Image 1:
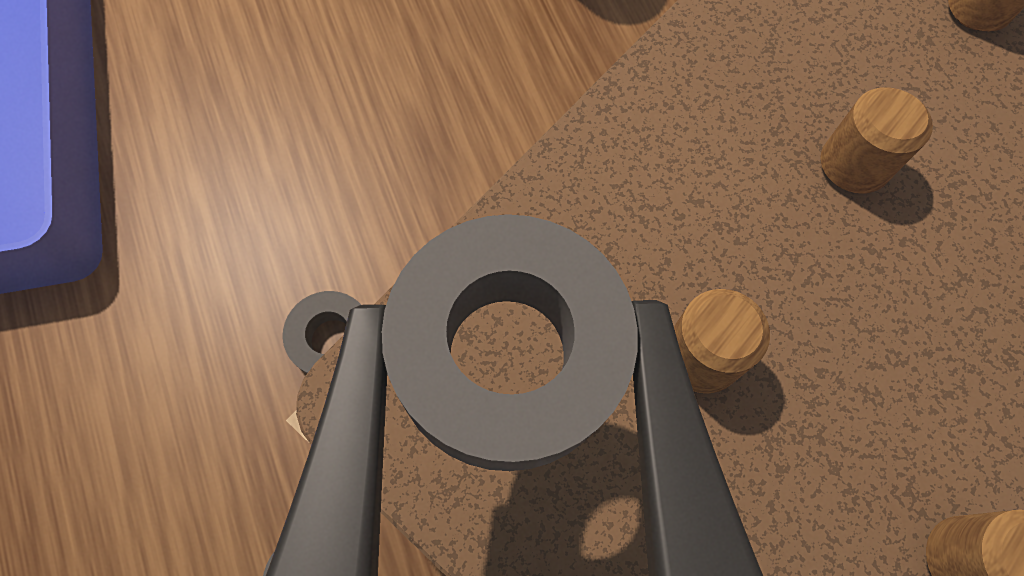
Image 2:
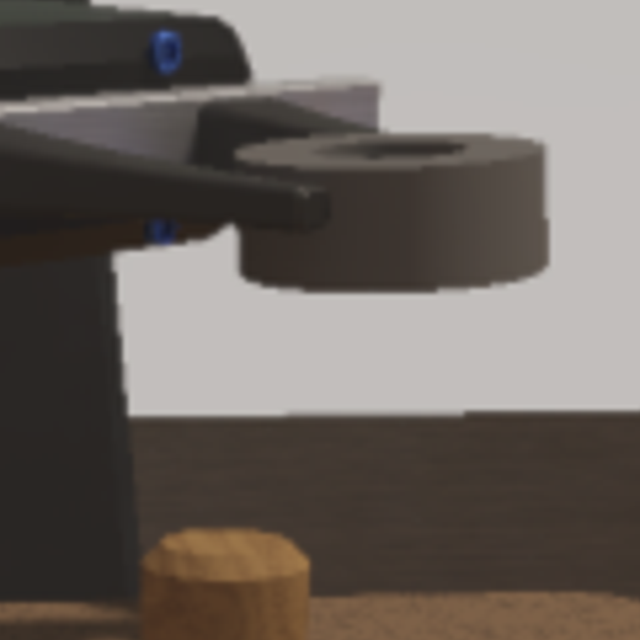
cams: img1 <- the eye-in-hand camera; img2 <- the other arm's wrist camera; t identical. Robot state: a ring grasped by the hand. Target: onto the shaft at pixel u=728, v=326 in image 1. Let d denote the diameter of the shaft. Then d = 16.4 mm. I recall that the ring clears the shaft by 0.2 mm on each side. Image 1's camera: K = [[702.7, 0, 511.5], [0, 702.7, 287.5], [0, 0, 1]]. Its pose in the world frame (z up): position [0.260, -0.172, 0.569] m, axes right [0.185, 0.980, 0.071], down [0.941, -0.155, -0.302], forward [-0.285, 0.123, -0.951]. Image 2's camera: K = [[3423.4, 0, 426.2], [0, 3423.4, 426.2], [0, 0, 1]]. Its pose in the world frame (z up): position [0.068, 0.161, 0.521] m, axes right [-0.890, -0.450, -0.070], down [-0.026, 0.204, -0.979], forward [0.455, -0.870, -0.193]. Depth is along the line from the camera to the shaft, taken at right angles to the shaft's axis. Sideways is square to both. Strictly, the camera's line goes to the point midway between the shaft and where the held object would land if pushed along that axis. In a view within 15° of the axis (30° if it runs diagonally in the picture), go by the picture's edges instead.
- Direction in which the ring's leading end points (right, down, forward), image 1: [-0.04, 0.34, 0.94]
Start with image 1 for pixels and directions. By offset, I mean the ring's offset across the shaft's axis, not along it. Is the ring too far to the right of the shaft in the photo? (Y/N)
N
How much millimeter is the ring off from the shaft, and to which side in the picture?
29.6 mm to the left
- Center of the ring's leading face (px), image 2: (393,270)
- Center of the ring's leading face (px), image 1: (507,355)
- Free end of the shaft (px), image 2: (225,542)
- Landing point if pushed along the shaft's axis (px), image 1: (508,389)
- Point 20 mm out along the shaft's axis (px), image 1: (765,286)
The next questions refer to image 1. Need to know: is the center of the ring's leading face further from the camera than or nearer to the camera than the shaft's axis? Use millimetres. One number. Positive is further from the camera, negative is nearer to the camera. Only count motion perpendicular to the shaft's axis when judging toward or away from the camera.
-30.0
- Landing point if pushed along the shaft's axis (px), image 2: (388,471)
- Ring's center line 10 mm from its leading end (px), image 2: (391,178)
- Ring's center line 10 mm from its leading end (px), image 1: (509,337)
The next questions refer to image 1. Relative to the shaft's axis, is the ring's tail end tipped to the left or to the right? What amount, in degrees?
Right, 3 degrees
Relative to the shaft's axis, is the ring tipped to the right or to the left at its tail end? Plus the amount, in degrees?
Right, 3 degrees
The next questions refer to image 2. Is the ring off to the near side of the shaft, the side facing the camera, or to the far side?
far
